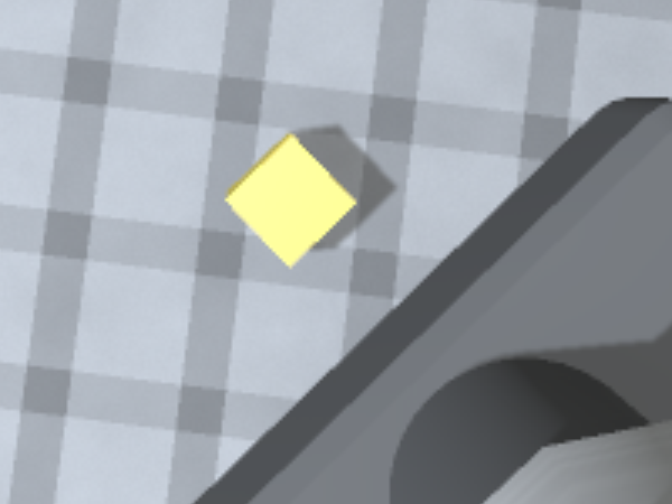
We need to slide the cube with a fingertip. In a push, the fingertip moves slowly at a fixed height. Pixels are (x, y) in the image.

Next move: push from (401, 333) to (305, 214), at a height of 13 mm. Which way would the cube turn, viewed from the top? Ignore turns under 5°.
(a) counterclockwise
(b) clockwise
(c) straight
c
